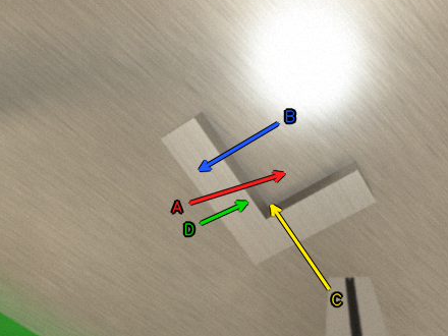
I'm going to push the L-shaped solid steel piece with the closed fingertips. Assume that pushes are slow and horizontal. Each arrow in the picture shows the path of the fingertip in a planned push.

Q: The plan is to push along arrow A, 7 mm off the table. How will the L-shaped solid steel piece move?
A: It slides, and turns clockwise by about 30° (seen from above).
